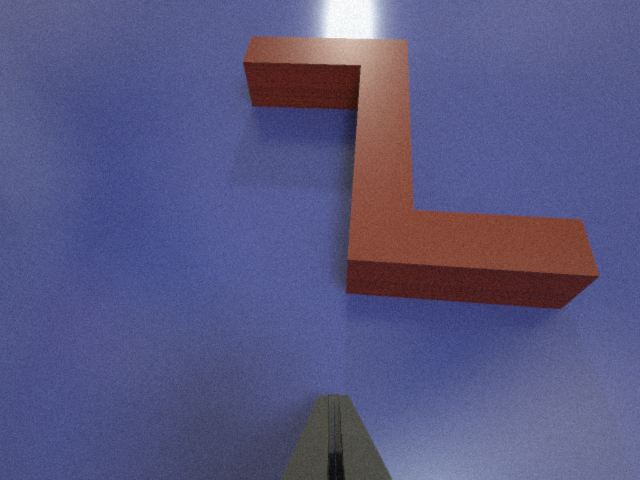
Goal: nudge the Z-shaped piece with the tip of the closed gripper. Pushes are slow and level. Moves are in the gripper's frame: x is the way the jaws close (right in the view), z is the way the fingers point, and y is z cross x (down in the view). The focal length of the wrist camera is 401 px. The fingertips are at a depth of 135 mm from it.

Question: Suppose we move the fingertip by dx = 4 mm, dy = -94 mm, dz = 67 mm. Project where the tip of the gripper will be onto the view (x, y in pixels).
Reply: (334, 160)

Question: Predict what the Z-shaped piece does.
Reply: It slides along with almost no turn.
